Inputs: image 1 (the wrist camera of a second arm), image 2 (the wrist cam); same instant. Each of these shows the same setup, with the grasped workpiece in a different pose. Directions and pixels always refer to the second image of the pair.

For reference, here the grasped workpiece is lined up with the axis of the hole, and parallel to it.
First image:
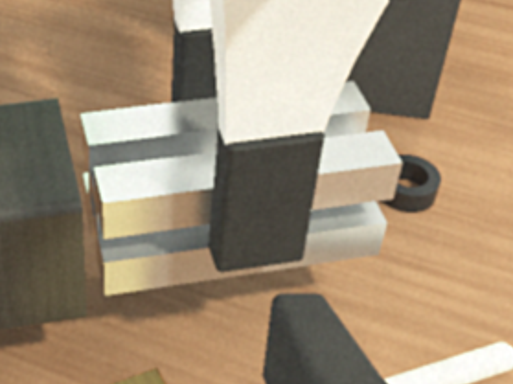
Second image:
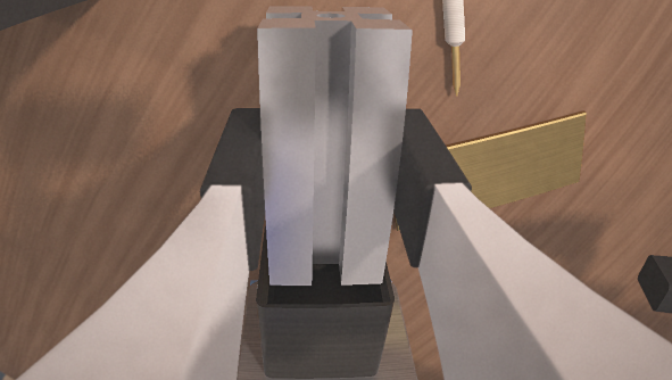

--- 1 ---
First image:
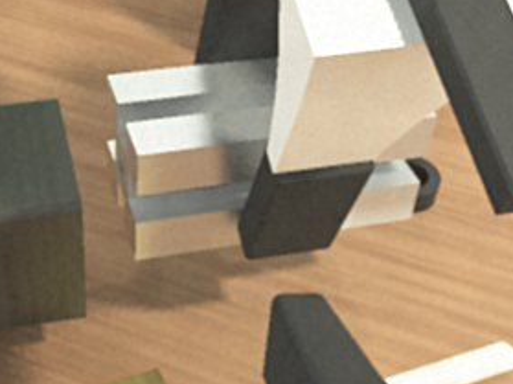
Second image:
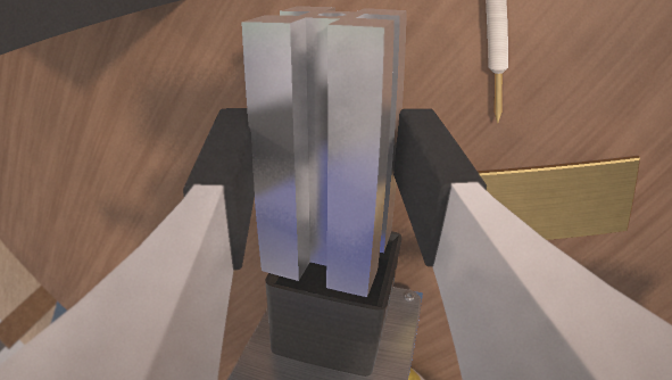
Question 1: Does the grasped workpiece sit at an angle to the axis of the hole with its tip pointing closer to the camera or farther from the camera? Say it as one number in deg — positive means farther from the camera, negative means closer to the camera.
-2

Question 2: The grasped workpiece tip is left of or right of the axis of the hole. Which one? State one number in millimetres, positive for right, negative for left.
-2.6

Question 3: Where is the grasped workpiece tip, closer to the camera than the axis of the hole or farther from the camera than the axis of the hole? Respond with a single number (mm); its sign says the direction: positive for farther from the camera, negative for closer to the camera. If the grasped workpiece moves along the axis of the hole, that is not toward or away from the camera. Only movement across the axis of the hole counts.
-9.9

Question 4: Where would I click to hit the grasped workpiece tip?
(330, 251)

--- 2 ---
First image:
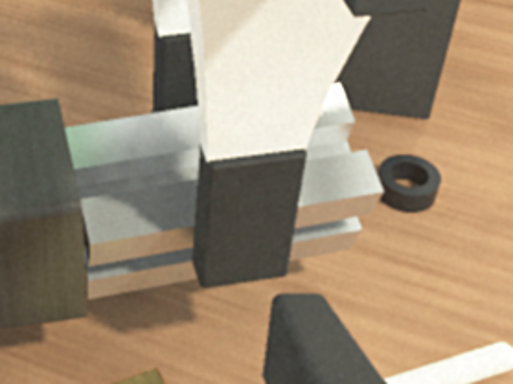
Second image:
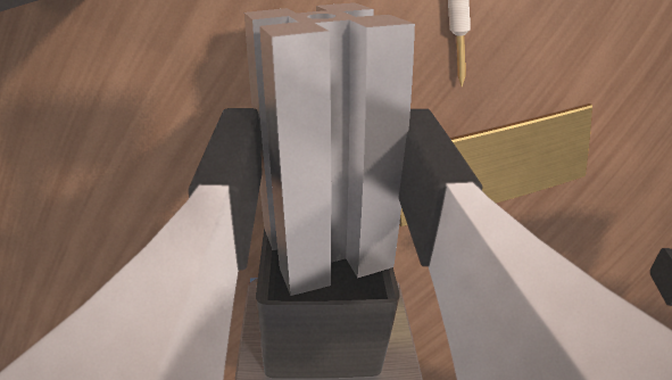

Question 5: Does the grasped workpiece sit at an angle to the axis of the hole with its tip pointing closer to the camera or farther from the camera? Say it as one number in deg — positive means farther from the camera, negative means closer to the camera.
1

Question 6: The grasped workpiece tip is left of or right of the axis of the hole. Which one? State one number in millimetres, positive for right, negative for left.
-0.3

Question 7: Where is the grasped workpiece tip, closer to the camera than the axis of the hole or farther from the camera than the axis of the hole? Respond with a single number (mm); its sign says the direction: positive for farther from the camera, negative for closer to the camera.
3.0

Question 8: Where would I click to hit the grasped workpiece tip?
(325, 247)

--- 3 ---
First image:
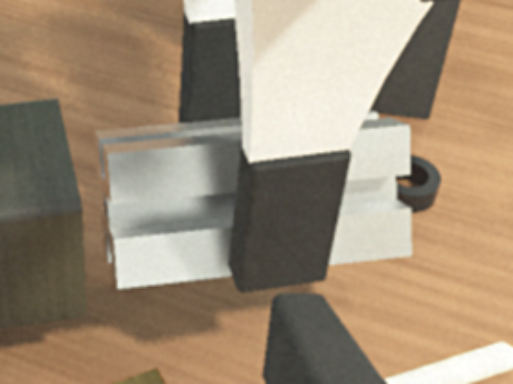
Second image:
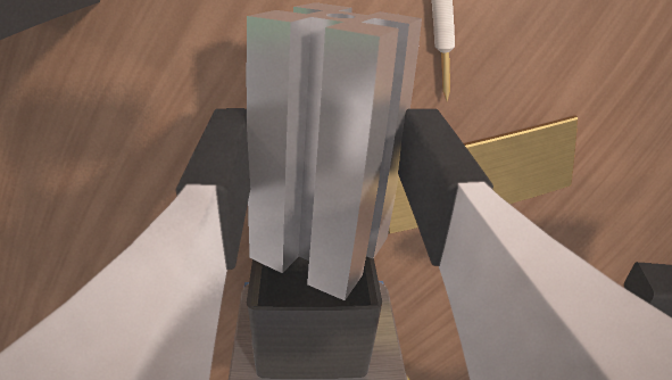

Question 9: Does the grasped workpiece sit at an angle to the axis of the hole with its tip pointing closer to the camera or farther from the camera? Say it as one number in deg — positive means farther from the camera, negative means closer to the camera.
0

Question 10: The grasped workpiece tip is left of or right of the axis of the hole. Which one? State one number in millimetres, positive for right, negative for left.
2.3

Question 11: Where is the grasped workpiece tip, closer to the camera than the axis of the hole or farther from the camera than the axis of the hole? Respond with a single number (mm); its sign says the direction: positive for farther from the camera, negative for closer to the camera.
-1.1

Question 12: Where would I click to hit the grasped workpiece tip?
(321, 248)

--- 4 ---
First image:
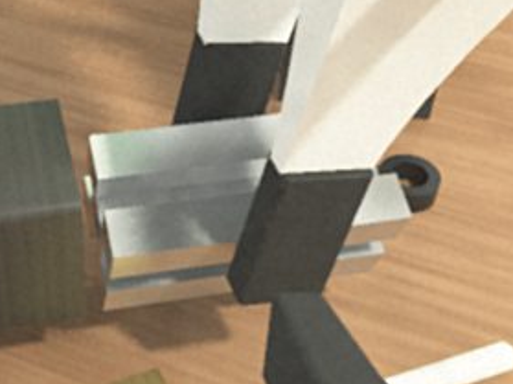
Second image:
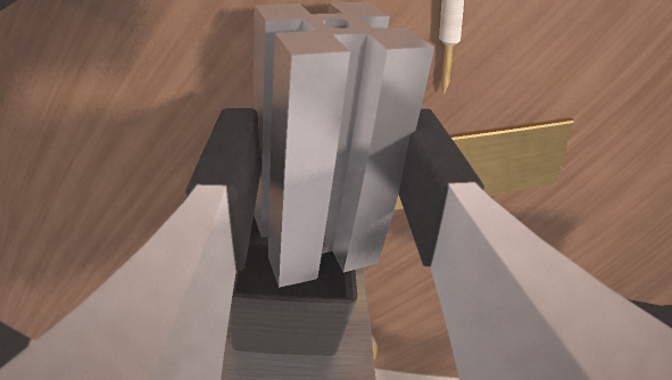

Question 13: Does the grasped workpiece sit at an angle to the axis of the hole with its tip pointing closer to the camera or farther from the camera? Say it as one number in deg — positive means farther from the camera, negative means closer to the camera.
-1

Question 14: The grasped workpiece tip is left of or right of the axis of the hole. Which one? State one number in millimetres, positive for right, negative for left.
5.5

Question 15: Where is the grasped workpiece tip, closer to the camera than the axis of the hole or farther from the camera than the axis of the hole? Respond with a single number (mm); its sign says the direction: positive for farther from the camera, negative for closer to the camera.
1.8

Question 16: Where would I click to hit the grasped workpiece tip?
(312, 237)
